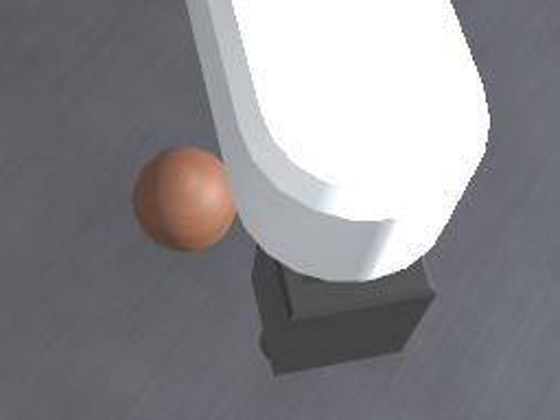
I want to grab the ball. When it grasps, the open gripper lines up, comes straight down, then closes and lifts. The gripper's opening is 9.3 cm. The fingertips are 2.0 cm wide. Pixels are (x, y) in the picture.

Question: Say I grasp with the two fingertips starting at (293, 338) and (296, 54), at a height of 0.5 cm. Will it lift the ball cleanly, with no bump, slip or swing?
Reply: No.
